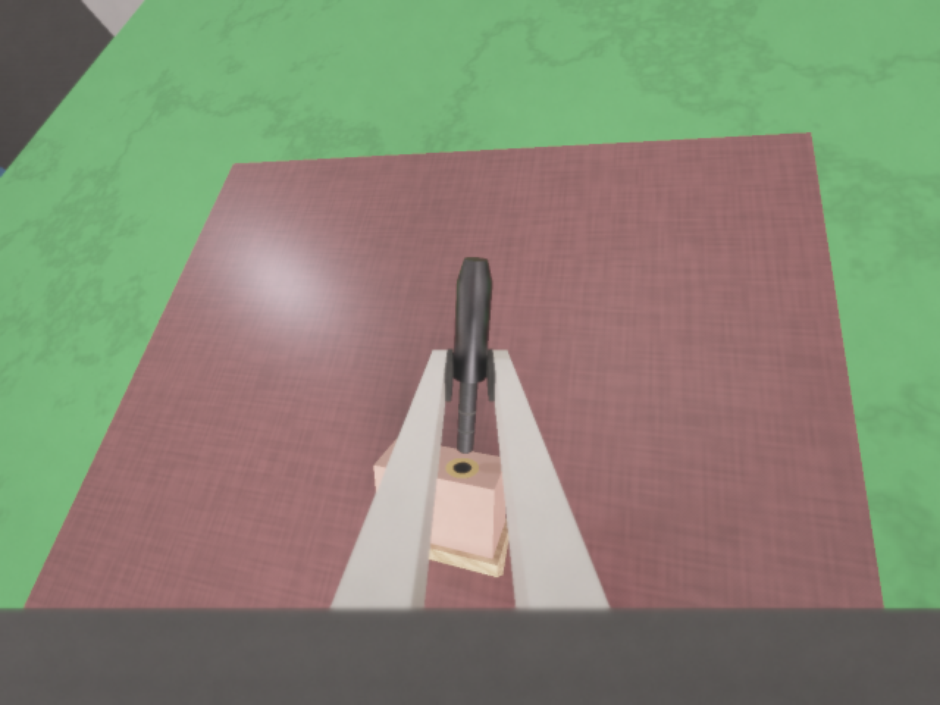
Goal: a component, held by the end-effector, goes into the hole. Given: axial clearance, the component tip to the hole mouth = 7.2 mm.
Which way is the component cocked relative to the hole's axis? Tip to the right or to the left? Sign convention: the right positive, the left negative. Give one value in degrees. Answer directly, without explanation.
-3
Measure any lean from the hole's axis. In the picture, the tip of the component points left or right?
left
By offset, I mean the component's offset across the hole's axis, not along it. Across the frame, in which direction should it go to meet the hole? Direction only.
left
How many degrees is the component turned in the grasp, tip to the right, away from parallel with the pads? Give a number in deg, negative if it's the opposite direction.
-3
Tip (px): [465, 450]
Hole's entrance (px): [462, 467]
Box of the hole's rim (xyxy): [452, 462, 471, 473]
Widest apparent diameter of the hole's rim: 19 px
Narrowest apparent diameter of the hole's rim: 12 px
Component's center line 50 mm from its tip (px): [472, 320]
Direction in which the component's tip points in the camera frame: [-0.05, 0.93, 0.37]
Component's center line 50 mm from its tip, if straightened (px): [464, 320]
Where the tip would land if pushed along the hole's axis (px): [465, 466]
